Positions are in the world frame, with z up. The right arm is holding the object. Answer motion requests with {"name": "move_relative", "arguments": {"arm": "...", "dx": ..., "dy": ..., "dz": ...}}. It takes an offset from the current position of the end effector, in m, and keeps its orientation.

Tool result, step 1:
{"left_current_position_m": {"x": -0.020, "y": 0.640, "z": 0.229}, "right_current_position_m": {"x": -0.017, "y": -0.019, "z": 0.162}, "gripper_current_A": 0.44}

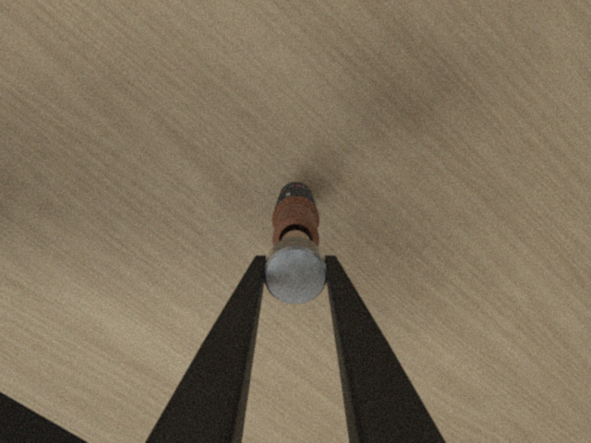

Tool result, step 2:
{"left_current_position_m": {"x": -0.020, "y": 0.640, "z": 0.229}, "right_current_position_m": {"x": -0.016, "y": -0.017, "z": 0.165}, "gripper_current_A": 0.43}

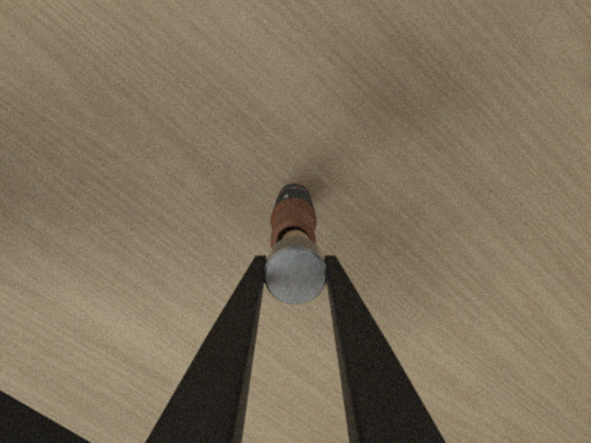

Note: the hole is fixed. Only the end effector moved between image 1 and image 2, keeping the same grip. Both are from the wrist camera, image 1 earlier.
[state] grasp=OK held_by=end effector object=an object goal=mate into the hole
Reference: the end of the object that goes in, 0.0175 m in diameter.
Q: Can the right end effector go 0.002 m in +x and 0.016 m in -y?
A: {"name": "move_relative", "arguments": {"arm": "right", "dx": 0.002, "dy": -0.016, "dz": 0.000}}
